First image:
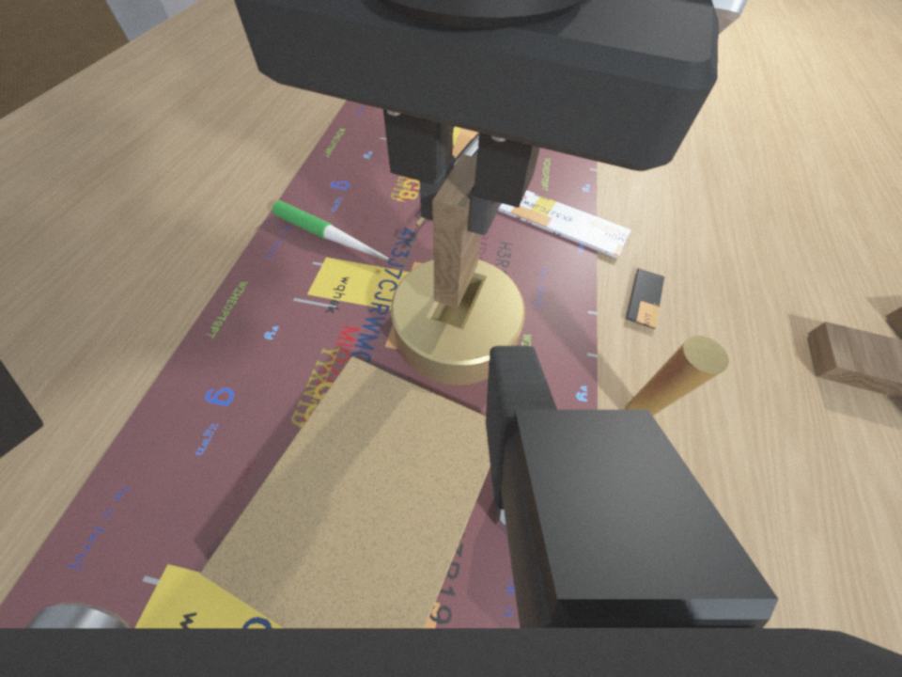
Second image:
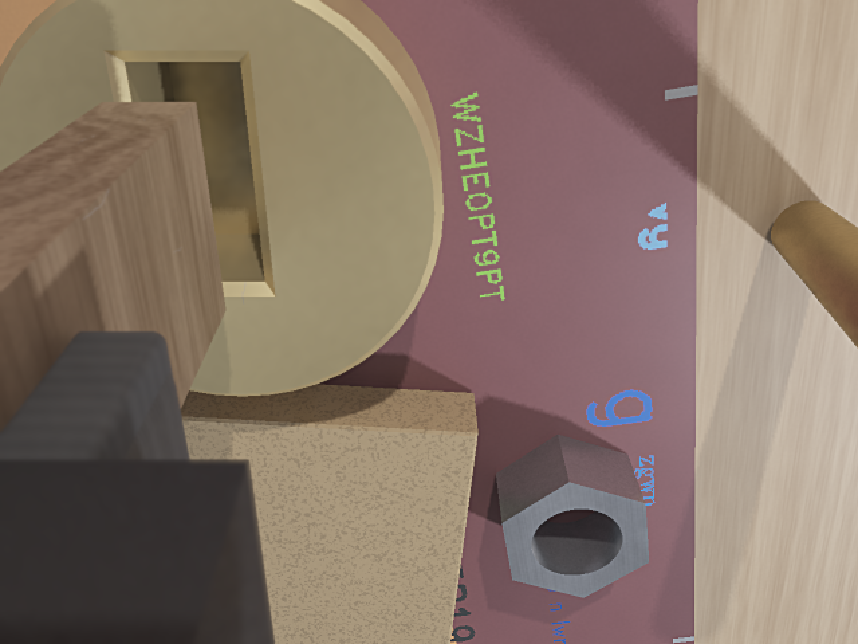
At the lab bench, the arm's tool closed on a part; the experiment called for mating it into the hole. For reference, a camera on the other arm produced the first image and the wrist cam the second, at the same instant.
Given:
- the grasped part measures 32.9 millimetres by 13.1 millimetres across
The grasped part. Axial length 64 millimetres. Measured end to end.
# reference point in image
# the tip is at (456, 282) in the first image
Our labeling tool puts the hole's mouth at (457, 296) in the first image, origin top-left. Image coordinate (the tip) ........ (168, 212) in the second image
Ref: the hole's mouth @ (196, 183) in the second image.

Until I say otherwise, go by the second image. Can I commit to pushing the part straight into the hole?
Yes. It's lined up and straight, so guide it straight in.
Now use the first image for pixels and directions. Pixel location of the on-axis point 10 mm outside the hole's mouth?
(458, 284)
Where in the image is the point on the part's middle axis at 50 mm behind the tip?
(461, 207)
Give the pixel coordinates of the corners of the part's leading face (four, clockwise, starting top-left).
(455, 258), (477, 265), (457, 308), (433, 301)
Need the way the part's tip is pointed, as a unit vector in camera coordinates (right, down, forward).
[-0.03, 0.53, 0.85]
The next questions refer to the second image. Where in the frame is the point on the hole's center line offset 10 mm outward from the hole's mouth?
(179, 206)
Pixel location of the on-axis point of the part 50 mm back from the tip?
(13, 414)
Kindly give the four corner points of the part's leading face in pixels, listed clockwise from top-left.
(102, 101), (196, 101), (226, 309), (144, 309)
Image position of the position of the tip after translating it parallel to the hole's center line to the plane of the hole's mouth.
(189, 185)
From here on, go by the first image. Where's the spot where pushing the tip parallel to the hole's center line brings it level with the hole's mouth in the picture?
(455, 296)
